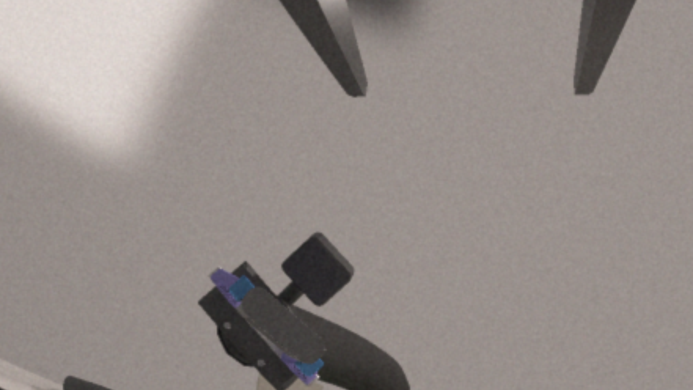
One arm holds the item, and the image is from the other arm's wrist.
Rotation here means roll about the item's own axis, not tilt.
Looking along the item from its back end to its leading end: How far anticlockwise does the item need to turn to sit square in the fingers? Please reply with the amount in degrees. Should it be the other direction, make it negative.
7.3
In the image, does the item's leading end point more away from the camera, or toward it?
Toward
